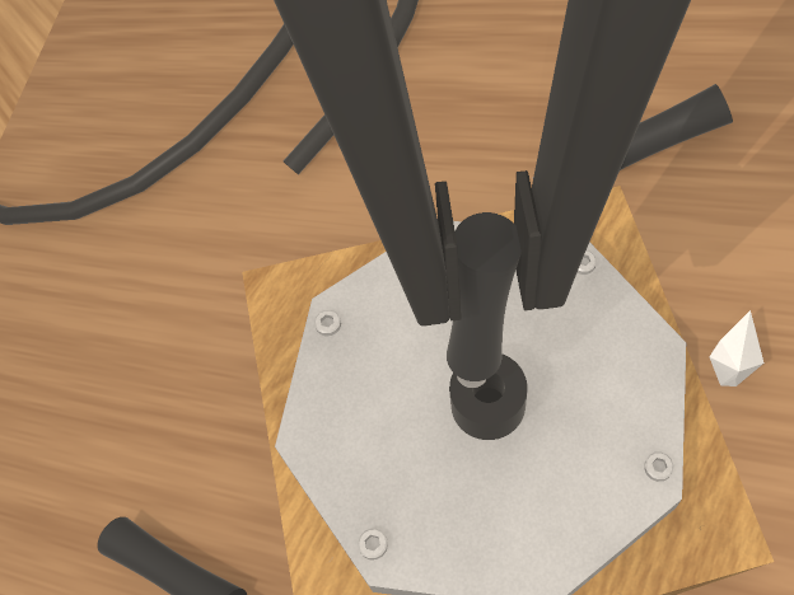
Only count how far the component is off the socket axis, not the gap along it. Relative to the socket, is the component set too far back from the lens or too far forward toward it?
Too far forward toward the lens, 1 mm.
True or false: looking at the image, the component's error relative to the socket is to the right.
False
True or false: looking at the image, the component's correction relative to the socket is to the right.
True
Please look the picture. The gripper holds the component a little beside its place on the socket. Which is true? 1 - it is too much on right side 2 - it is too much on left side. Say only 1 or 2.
2
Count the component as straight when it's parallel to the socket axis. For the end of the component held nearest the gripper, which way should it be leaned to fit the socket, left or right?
left
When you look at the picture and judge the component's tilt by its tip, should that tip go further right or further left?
The tip should go further right.
